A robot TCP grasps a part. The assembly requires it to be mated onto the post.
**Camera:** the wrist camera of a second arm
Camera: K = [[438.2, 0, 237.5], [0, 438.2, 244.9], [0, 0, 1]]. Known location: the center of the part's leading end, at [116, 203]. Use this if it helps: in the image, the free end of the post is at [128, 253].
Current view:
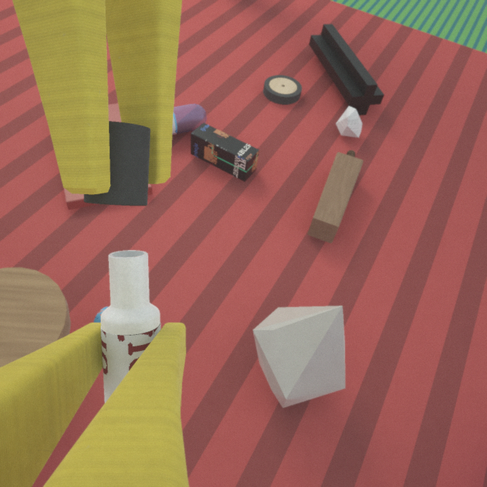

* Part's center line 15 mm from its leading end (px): [117, 150]
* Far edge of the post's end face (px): [128, 250]
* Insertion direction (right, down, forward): [-0.01, 0.98, 0.18]
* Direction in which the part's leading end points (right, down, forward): [-0.06, 0.99, 0.11]
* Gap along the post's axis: 14.2 mm
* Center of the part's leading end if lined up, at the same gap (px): [126, 204]
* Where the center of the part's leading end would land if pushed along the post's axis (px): [118, 252]

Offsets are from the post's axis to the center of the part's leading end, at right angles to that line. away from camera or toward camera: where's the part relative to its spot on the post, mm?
away from camera, 2.7 mm

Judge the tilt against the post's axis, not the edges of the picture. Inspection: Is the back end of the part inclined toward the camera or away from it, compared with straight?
The back end is inclined 3° away from the camera.

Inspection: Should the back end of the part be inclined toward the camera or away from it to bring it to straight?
The back end should be inclined 3° toward the camera.

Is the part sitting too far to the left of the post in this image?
Yes

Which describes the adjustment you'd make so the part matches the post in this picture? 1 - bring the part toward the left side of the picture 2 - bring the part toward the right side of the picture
2

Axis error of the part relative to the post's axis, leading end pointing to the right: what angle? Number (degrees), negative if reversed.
-4
